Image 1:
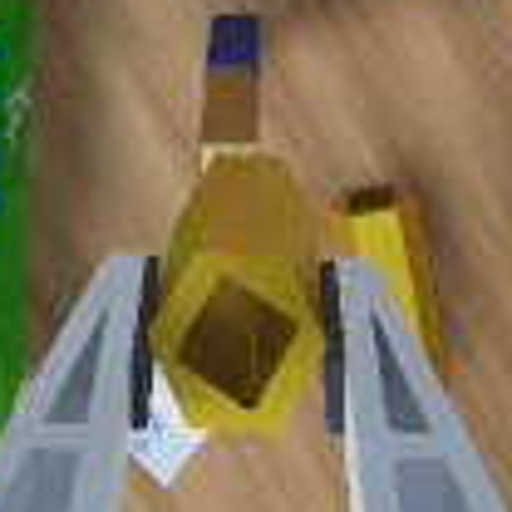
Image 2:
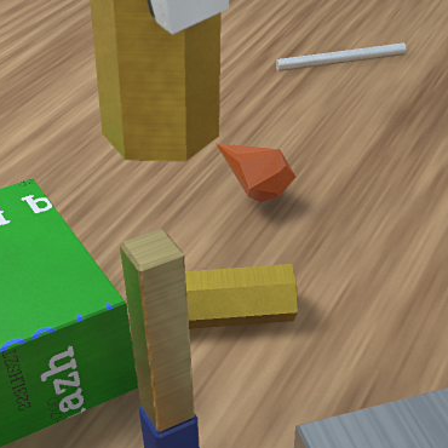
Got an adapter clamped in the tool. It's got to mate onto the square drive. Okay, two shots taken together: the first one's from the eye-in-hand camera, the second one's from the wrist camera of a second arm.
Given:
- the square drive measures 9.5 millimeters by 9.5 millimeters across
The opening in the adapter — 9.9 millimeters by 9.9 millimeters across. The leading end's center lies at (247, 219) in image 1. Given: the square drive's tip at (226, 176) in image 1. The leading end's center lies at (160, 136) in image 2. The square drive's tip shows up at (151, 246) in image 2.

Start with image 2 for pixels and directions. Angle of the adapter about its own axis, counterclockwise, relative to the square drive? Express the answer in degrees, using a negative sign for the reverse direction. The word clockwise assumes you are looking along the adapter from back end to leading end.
-31
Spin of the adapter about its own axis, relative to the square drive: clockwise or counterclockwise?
Clockwise
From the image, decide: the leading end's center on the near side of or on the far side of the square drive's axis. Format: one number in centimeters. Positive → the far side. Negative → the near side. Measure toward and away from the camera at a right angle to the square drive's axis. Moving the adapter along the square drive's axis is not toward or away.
-0.22
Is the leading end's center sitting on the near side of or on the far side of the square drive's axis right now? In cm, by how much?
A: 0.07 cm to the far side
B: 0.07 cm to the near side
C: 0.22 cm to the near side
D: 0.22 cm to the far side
C
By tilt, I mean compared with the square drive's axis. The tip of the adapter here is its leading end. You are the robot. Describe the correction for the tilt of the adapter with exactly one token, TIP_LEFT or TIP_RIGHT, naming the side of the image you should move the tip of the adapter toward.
TIP_RIGHT
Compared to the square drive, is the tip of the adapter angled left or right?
Left.
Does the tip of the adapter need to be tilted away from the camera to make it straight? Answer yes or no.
yes
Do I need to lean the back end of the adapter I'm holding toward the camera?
Yes.
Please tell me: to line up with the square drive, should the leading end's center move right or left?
Left
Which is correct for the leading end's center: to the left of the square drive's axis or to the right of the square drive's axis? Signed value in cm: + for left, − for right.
-0.33
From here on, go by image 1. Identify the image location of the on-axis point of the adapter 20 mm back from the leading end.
(242, 272)
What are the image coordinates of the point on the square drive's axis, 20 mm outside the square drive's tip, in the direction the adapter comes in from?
(224, 225)
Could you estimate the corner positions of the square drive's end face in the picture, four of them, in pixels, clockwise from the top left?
(201, 148), (253, 149), (252, 204), (200, 203)
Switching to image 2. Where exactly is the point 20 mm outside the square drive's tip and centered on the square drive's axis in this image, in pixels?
(141, 153)
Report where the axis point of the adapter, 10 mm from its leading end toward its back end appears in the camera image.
(158, 78)
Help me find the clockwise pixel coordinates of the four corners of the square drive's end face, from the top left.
(122, 241), (161, 228), (180, 251), (140, 265)
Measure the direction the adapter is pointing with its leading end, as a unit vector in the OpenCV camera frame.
[0.00, 0.75, 0.66]
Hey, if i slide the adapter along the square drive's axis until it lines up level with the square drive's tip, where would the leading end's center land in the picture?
(169, 252)
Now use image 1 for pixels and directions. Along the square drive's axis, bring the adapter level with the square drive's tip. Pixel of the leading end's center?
(248, 161)
